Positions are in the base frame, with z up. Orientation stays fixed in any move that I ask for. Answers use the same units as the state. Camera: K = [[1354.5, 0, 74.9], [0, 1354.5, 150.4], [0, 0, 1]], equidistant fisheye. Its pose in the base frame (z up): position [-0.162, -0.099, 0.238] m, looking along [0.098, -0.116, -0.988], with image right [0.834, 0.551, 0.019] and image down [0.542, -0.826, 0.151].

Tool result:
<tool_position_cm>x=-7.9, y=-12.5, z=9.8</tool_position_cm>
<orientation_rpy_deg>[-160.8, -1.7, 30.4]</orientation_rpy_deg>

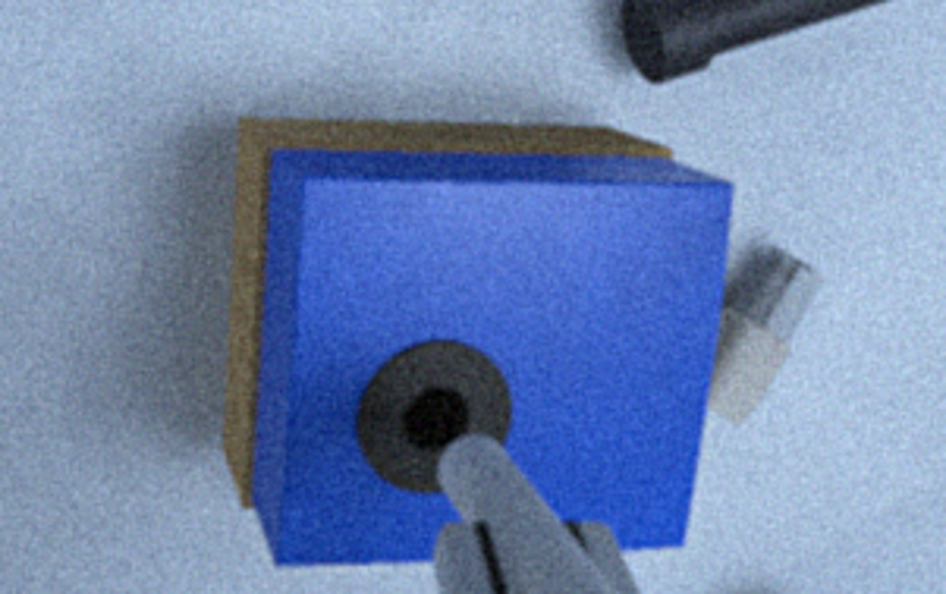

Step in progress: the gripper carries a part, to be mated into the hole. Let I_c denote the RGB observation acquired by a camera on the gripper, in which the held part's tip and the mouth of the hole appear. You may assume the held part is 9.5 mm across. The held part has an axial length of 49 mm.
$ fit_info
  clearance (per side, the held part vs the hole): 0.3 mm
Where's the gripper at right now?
x=-7.9, y=-12.5, z=9.8

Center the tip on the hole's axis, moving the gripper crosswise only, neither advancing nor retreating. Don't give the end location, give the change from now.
x=0.1, y=0.0, z=0.0
